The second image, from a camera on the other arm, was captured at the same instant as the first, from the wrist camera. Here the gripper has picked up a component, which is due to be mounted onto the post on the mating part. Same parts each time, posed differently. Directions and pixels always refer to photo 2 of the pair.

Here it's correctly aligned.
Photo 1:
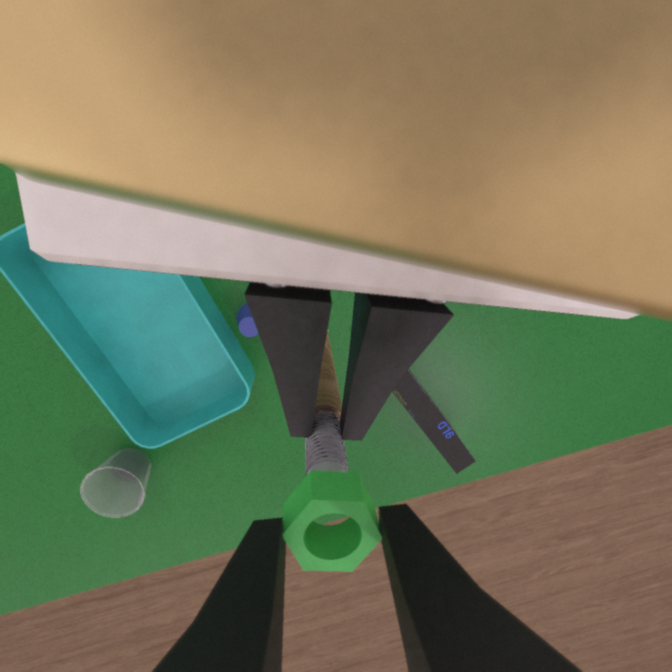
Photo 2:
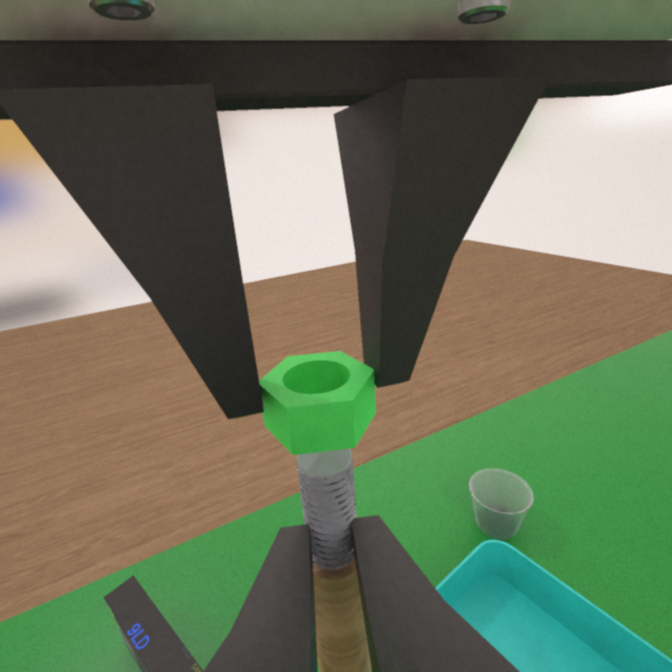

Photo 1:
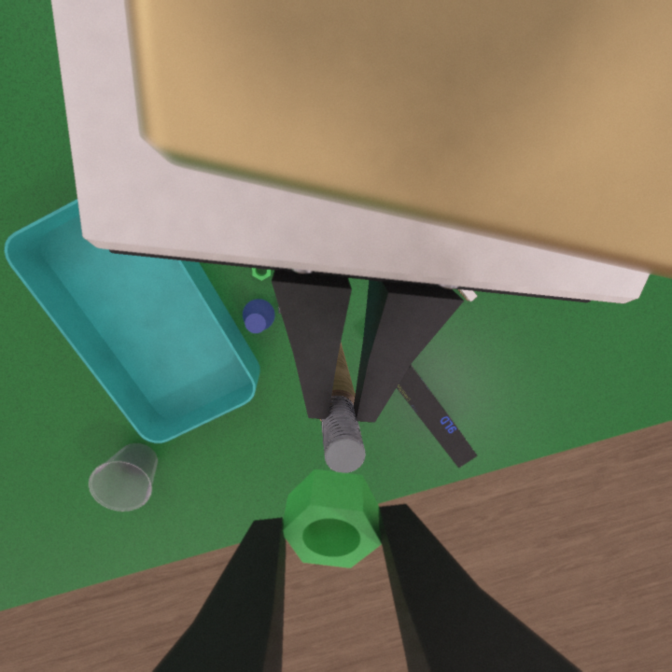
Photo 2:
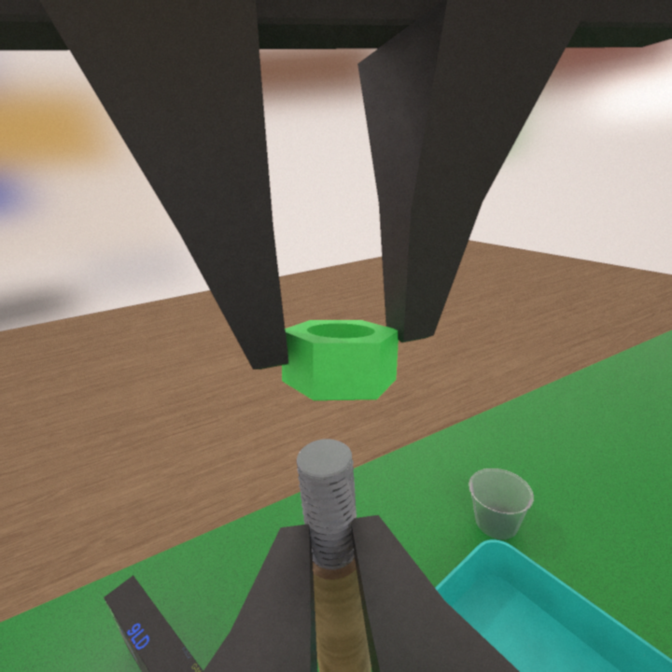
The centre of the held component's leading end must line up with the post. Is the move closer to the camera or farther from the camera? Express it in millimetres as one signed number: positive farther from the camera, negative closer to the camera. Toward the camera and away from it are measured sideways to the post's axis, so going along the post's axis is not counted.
-1
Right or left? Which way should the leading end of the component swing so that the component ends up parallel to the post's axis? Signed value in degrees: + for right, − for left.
6
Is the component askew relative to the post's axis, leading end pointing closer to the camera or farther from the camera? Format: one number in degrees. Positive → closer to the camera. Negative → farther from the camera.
10
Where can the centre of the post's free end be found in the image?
(324, 455)
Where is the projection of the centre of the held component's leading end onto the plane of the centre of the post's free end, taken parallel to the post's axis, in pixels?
(344, 450)

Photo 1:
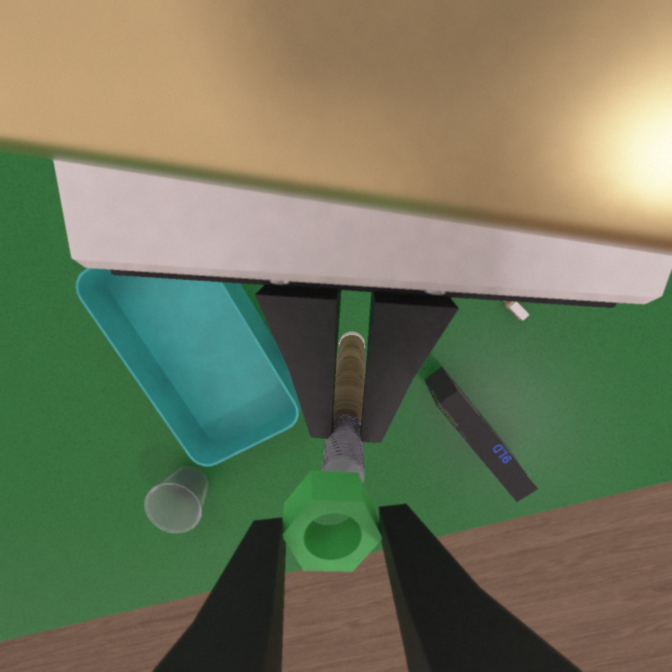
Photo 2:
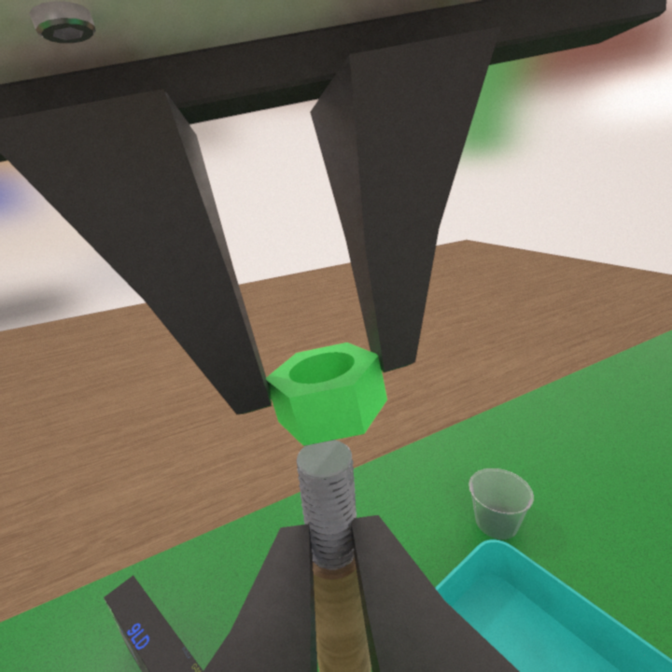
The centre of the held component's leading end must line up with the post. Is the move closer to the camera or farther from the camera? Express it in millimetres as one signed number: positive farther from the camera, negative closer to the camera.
-1
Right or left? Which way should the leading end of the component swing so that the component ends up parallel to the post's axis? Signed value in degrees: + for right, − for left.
-8
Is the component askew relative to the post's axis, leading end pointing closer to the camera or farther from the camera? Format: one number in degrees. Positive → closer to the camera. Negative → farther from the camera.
3
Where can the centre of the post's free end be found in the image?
(324, 455)
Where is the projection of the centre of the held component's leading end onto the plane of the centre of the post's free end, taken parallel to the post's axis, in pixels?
(336, 452)
